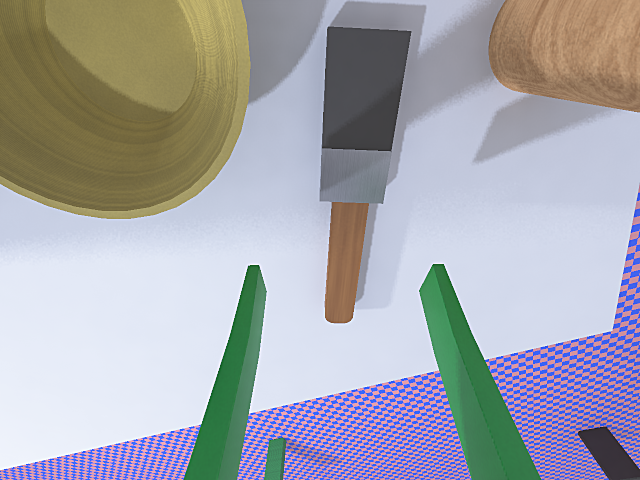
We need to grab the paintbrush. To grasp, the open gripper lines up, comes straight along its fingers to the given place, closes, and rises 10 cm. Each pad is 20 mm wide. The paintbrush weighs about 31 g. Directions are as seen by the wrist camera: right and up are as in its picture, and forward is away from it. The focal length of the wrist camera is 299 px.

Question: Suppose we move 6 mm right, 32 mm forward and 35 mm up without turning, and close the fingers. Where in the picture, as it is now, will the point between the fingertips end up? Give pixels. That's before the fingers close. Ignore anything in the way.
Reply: (351, 201)

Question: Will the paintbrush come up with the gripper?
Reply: Yes

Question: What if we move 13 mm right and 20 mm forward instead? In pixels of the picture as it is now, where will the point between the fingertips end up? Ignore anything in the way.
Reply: (368, 273)

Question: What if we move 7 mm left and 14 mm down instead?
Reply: (327, 315)
